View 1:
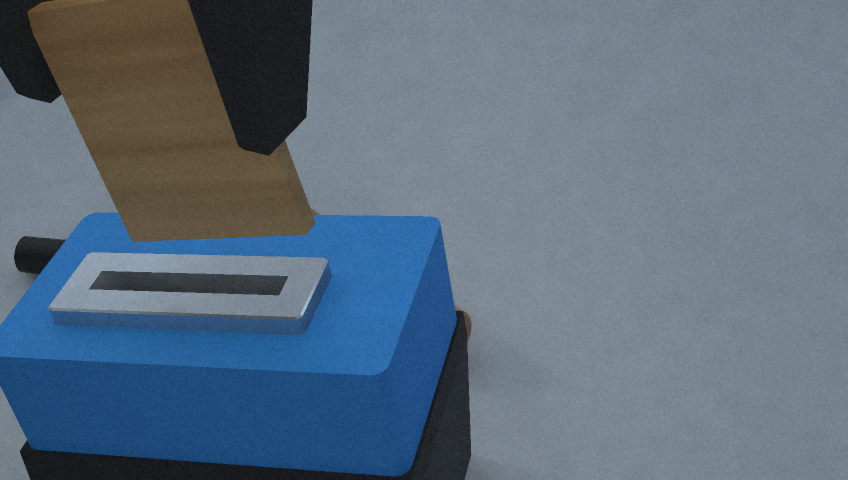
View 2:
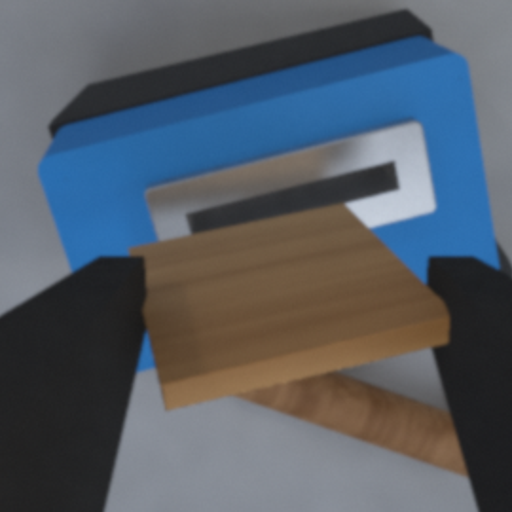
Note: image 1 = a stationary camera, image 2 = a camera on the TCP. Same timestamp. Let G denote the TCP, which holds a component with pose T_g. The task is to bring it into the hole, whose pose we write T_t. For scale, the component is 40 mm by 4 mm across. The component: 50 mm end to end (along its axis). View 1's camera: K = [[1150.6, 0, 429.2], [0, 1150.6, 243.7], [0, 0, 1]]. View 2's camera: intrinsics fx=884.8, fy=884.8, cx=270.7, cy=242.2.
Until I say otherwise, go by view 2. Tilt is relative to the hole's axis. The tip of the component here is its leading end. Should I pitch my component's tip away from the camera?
Yes.
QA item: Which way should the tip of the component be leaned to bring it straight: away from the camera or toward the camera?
The tip should be leaned 3° away from the camera.
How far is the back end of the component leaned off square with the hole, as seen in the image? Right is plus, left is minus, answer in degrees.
7°
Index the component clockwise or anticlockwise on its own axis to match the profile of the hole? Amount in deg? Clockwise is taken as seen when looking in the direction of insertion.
6 degrees anticlockwise
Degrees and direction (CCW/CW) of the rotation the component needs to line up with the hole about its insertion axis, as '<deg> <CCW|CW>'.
6 CCW
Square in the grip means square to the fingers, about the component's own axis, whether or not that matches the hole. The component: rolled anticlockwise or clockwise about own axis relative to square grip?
anticlockwise
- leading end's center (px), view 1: (221, 233)
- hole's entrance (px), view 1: (187, 282)
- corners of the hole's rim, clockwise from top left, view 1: (101, 270), (288, 276), (279, 295), (88, 289)
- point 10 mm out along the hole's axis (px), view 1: (173, 243)
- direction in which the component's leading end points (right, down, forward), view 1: [0.26, 0.82, 0.51]
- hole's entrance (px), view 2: (293, 201)
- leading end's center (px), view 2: (239, 234)
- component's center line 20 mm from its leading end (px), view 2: (264, 276)
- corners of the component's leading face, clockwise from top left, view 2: (127, 247), (343, 202), (345, 223), (132, 268)
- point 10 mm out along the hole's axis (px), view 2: (299, 217)
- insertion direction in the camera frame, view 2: [-0.10, -0.34, 0.94]
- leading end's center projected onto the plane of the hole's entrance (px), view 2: (235, 212)
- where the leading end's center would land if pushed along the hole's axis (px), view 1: (238, 287)
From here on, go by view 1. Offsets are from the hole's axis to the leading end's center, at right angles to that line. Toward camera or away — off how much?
6.9 mm toward the camera.
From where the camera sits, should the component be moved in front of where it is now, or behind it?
behind
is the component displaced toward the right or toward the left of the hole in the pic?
toward the right
